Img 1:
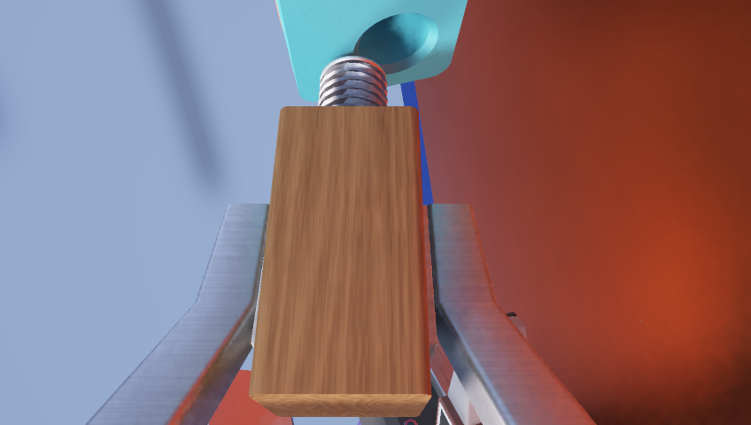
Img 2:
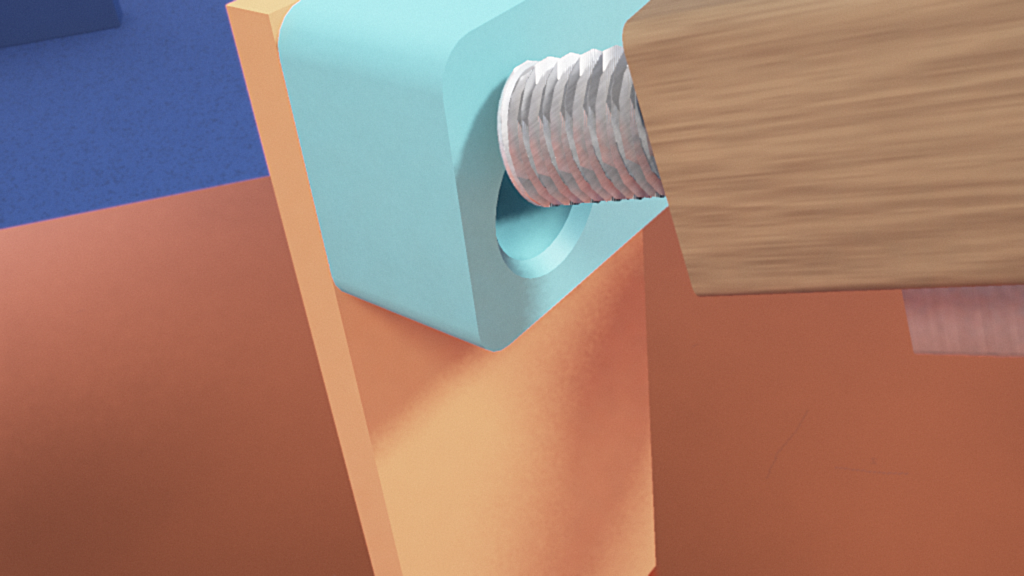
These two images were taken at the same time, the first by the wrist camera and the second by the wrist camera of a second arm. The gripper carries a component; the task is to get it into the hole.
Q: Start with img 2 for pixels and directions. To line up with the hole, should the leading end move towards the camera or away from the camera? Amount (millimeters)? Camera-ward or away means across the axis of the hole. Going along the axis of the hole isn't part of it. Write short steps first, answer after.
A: Img 2: leading end at [536, 134], hole at [549, 195]
Img 1: leading end at [353, 79], hole at [395, 46]
Let g be the gap along the axis, d the offset away from img 2's camera, and s the offset downward in img 2
s ≈ -6.1 mm
In img 2 it looks -3.1 mm out along the axis: 0.84 g + 0.54 d + 0.02 s = -3.1
In img 1 it looks 3.4 mm out along the axis: 0.8 g - 0.38 d + 0.46 s = 3.4
Solving: g = 3.0 mm, d = -10.1 mm
Answer: 10.1 mm away

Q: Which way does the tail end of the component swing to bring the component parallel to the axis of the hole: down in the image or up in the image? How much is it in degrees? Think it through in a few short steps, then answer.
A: Leading end at [536, 134]
30 mm back along its center line: [812, 99]
If it were straight, that would be at [799, 201]
The difference has a component of 102.4 px up in the image
At about 11.15 px/mm, that's 102.4 / 11.15 = 9.2 mm
Its tail end leans asin(9.2 / 30) = 18° that way, so its leading end points down in the image
Answer: 18° down

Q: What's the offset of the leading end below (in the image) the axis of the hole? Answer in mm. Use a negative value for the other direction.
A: -6.1

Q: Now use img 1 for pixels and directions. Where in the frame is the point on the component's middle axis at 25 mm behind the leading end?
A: [351, 167]

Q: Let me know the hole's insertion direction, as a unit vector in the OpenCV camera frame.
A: [-0.26, -0.91, 0.33]

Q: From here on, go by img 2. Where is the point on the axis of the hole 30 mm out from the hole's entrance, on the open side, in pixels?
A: [788, 264]

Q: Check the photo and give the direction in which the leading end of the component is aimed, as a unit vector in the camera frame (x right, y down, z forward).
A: [-0.82, 0.03, 0.57]

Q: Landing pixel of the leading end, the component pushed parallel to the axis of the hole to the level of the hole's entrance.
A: [514, 129]

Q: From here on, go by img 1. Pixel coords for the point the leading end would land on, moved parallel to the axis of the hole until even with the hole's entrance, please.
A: [350, 69]

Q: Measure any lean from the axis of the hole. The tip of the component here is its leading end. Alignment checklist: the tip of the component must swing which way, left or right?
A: left

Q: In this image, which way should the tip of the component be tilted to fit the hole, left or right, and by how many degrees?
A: Left, 13 degrees
